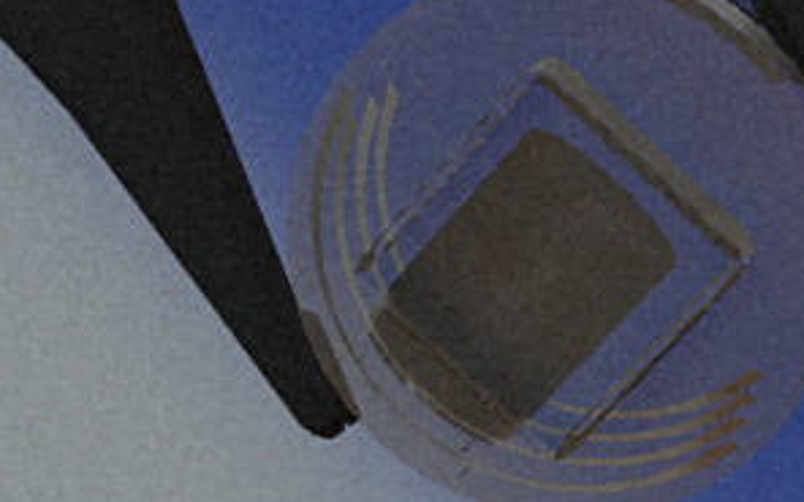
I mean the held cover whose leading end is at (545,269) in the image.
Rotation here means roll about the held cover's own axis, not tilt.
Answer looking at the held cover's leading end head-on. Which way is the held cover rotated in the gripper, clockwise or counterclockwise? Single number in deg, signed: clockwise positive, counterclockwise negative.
-10.9
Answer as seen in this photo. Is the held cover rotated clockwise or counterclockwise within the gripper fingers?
counterclockwise
